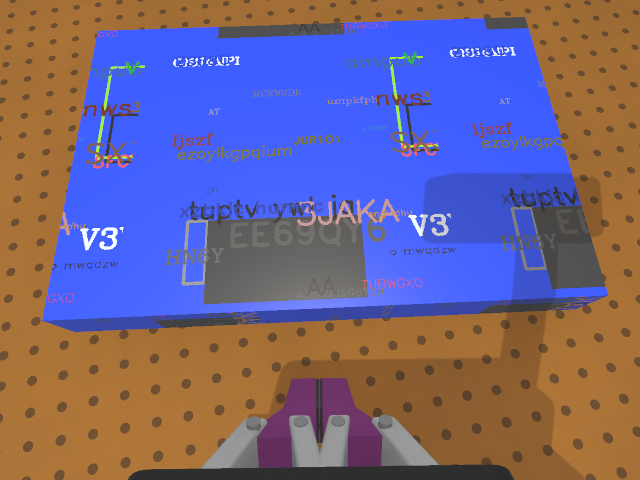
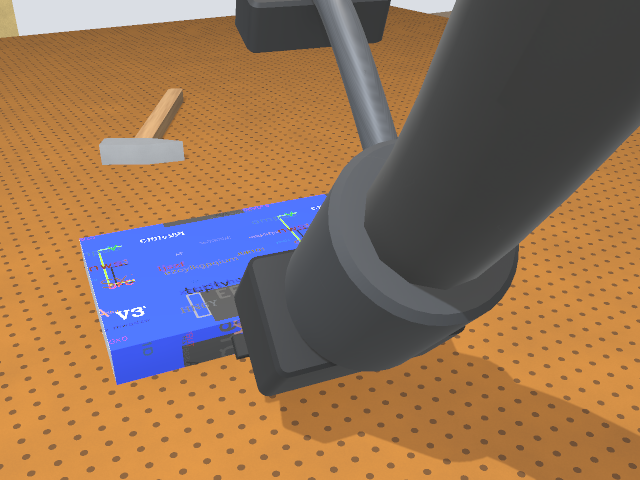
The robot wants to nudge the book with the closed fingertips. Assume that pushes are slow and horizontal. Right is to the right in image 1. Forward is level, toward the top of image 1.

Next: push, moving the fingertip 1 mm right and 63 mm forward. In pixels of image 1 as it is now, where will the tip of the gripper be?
(320, 242)

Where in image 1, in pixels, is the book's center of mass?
(319, 160)

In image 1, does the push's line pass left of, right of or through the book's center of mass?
Through it

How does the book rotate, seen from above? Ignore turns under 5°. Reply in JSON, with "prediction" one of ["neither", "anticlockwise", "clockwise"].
{"prediction": "neither"}

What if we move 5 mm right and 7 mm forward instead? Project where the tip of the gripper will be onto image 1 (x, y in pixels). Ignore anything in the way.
(332, 376)

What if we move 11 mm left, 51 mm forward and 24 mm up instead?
(289, 247)

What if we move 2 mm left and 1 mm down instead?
(314, 395)

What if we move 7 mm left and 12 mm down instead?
(302, 396)

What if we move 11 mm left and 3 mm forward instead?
(291, 386)

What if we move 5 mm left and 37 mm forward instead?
(307, 299)
